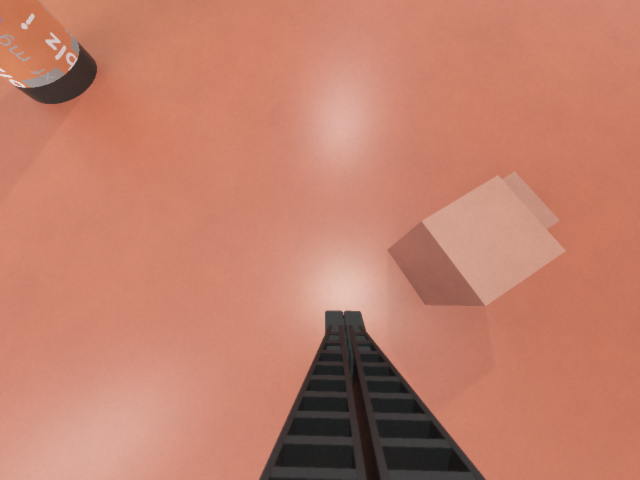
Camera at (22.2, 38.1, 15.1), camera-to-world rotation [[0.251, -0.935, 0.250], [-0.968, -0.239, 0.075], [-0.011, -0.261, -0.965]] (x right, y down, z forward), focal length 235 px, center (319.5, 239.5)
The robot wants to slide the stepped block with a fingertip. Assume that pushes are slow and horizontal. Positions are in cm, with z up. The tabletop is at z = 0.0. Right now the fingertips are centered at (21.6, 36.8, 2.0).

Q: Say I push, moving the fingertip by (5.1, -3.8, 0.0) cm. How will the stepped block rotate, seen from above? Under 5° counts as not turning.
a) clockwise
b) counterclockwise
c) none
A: a

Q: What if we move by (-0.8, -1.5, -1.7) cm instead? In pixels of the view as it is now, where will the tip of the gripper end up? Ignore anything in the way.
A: (362, 340)

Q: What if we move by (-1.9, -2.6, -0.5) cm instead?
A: (383, 371)
